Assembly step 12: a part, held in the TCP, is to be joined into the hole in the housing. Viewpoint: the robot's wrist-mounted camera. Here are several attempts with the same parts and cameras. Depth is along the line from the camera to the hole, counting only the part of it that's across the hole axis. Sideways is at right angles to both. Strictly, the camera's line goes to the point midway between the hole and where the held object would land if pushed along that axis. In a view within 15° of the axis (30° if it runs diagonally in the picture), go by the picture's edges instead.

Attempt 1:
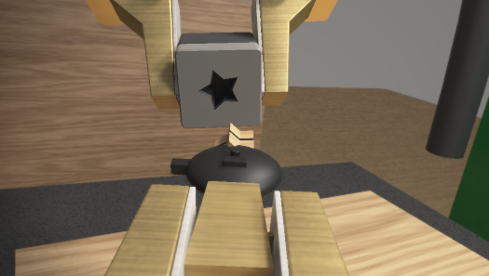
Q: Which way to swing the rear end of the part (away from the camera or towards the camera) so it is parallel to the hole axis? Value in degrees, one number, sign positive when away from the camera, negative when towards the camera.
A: -4

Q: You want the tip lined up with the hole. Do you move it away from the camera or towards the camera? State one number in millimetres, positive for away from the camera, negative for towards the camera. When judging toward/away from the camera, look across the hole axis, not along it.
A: -6

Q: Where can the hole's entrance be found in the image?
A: (220, 90)

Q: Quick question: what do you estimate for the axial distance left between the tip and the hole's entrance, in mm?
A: 18

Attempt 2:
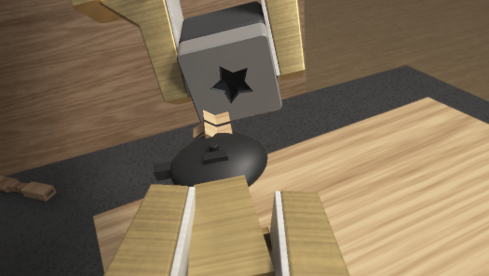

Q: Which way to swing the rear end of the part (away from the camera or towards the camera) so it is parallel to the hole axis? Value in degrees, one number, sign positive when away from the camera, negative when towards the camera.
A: -1

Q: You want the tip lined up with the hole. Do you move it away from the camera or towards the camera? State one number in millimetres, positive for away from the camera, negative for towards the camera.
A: -2

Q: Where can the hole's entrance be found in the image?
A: (232, 84)

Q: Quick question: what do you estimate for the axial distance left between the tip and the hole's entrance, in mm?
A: 14

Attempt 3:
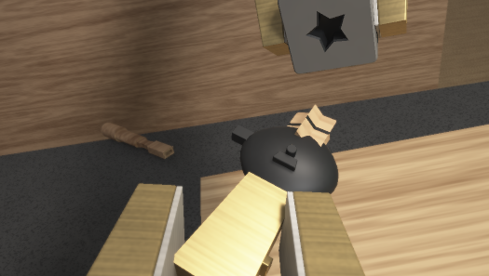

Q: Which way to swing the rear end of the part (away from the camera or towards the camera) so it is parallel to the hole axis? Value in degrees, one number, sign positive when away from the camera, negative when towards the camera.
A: -11

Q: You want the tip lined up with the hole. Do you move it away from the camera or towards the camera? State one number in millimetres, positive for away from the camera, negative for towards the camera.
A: -7

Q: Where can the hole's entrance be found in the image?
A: (328, 31)

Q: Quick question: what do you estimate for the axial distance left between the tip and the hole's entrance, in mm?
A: 30

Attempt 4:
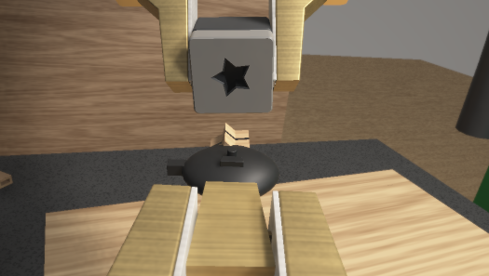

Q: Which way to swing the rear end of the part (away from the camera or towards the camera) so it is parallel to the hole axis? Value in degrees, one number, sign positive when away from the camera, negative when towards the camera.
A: 0

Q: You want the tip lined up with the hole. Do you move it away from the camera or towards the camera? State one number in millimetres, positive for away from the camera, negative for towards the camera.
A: -7

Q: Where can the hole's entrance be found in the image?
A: (232, 77)

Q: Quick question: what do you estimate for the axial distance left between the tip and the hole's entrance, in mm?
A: 22

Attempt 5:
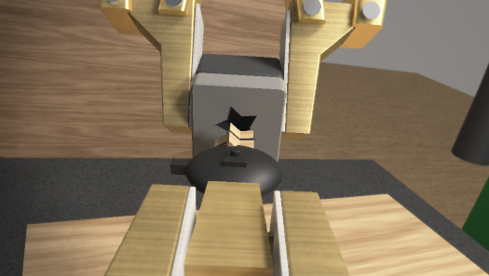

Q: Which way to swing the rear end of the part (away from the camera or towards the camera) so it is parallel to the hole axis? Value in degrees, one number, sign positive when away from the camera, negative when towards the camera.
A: 0

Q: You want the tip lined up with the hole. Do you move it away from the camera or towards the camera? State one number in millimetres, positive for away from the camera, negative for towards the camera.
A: 0

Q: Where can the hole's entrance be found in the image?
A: (237, 127)

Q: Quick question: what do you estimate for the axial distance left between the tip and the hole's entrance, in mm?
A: 6

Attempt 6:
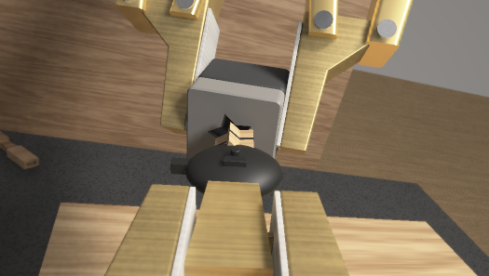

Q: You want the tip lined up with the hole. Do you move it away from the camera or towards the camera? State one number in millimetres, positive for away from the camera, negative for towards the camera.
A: 2

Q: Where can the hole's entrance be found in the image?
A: (230, 135)

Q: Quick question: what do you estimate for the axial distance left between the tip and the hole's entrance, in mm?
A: 3

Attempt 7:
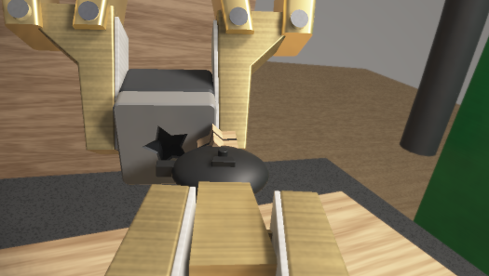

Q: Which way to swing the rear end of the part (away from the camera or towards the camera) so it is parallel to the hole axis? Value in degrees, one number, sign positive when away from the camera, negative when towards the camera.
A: 0

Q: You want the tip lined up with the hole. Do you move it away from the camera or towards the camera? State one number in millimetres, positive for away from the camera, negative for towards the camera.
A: 2

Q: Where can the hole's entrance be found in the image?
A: (167, 146)

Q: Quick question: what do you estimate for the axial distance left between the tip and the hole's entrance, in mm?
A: 0

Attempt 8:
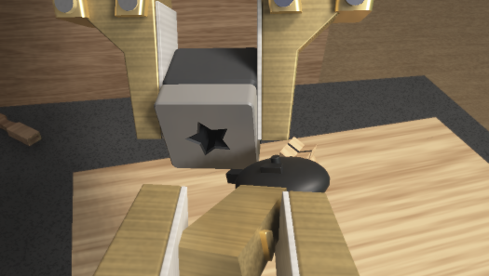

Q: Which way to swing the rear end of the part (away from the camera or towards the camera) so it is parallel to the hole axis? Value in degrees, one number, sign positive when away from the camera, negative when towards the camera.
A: 17

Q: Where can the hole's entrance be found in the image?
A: (209, 139)

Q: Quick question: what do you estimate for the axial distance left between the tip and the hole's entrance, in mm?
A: 2
